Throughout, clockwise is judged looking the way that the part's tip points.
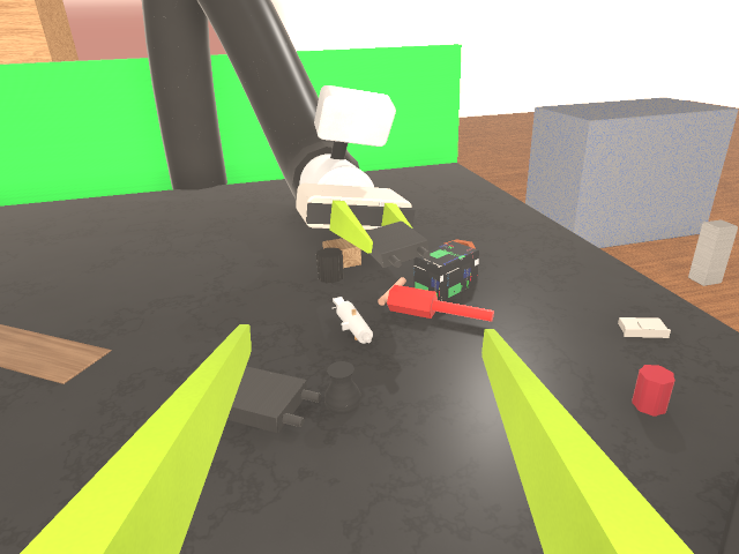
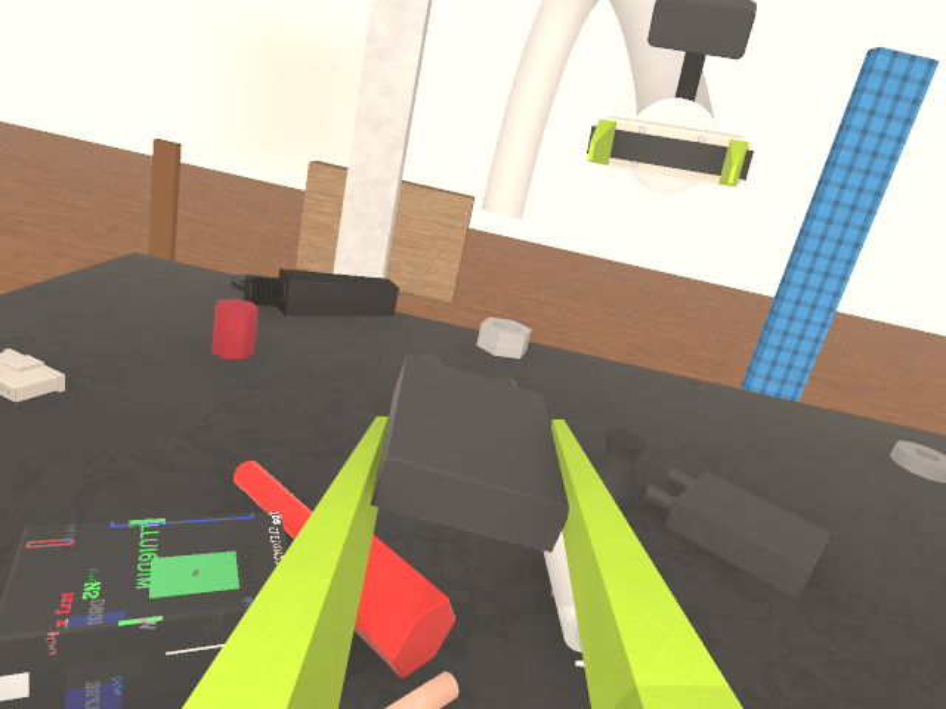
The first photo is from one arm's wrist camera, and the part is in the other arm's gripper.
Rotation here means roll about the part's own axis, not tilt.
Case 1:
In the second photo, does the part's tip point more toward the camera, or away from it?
away

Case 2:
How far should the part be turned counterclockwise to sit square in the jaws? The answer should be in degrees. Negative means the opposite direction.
18
